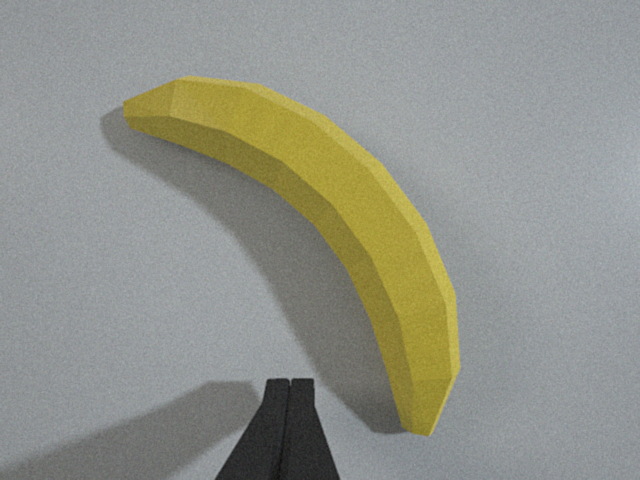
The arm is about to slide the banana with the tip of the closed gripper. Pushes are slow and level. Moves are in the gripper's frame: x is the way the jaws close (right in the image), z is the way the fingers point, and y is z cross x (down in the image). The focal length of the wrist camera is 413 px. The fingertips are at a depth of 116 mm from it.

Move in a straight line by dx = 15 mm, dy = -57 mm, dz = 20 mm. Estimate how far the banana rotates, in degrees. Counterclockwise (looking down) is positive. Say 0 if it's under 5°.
19

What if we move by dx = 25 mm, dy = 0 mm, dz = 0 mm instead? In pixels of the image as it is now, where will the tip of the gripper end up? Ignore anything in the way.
(381, 395)

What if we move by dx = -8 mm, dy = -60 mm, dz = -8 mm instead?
(240, 187)
